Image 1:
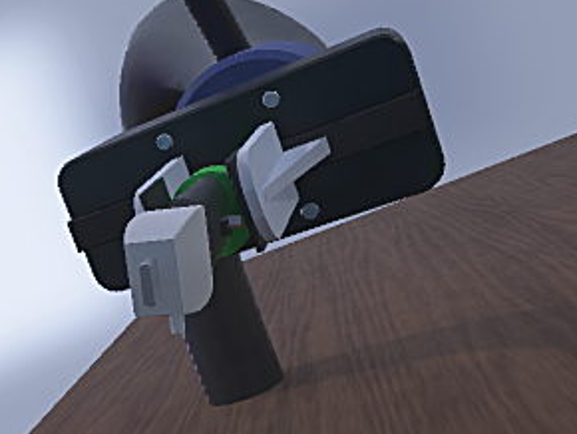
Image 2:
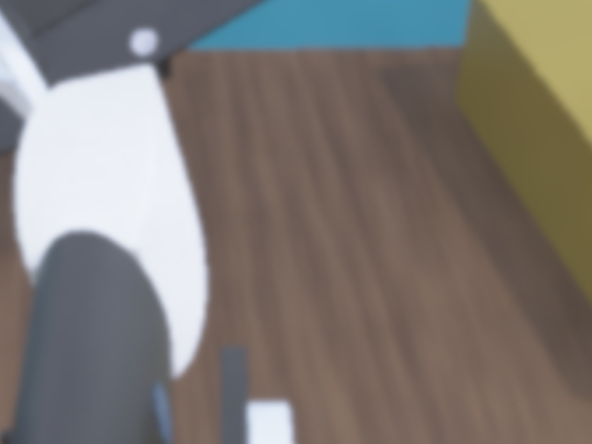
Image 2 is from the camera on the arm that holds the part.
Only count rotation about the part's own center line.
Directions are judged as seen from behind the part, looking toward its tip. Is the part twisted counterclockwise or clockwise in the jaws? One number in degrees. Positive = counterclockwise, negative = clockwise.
13.2
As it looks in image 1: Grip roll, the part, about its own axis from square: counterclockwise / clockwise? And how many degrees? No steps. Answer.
clockwise, 13.2°
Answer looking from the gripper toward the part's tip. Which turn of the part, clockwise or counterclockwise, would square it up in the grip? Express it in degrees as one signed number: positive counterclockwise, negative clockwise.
-13.2
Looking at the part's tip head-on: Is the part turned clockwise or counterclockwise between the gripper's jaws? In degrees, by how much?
clockwise, 13.2°
